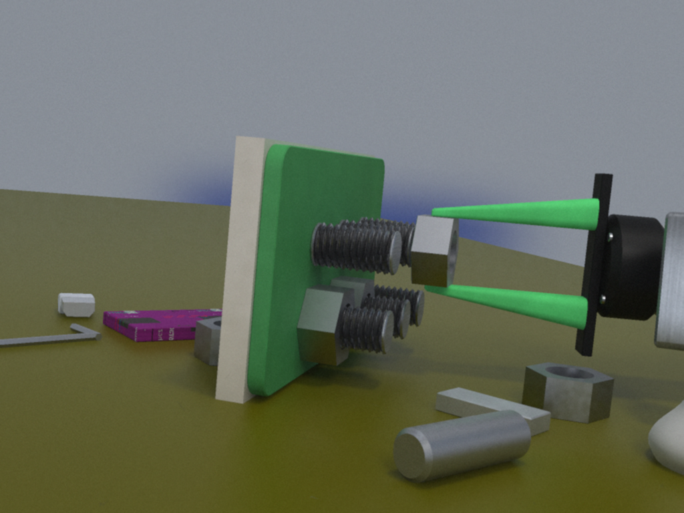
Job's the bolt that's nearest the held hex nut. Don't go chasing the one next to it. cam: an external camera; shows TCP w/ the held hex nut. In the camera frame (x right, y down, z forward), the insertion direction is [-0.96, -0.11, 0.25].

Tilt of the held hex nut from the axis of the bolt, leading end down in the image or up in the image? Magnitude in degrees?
1 deg down

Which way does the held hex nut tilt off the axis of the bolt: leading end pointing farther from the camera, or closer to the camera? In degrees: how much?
0 deg

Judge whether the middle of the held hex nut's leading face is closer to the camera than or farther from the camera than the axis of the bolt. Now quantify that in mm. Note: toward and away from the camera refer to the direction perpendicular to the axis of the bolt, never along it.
Unclear from this view: probably between 6.0 mm closer and 8.0 mm farther. I'd look again from closer, or from another side.
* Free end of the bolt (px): (413, 247)
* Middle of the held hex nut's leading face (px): (417, 248)
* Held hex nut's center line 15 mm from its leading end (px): (443, 251)
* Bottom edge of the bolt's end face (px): (411, 266)
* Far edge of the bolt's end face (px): (417, 247)
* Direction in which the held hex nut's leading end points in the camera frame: [-0.96, -0.10, 0.25]
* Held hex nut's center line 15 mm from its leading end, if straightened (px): (443, 251)
